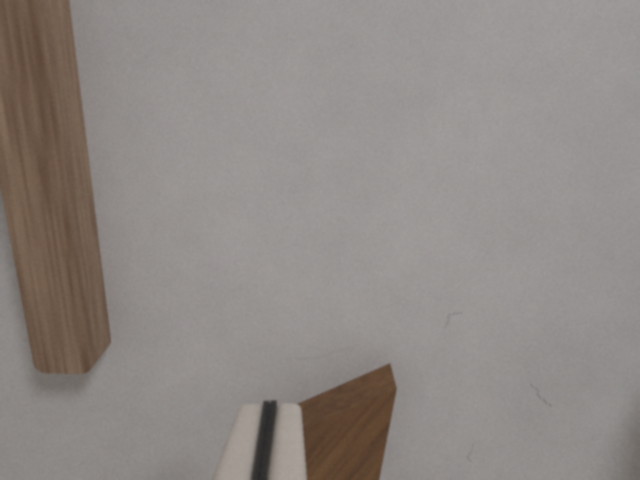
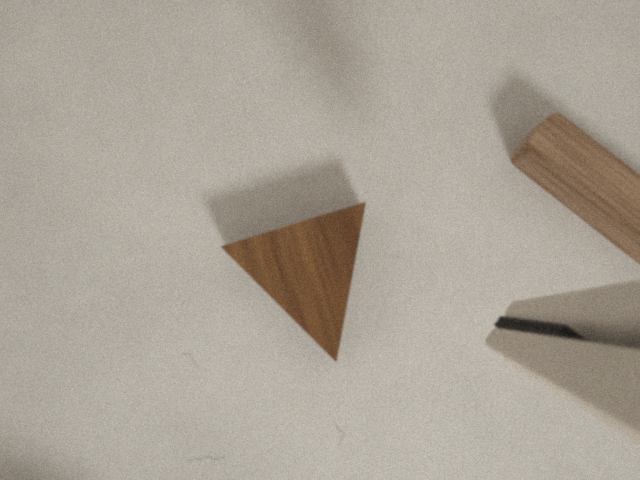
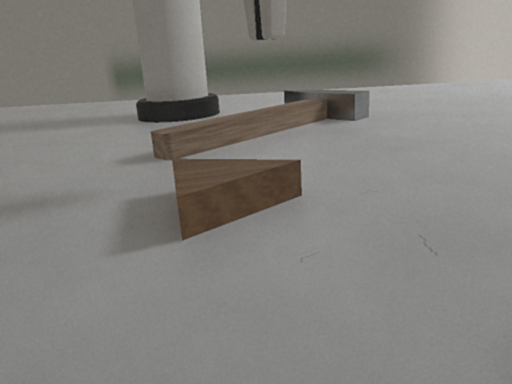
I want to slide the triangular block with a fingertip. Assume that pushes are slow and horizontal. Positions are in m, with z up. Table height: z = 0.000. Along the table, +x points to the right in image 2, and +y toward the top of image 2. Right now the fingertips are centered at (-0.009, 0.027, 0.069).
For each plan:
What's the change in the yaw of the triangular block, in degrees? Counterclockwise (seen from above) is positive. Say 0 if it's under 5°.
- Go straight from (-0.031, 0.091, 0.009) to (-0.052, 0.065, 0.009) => 0
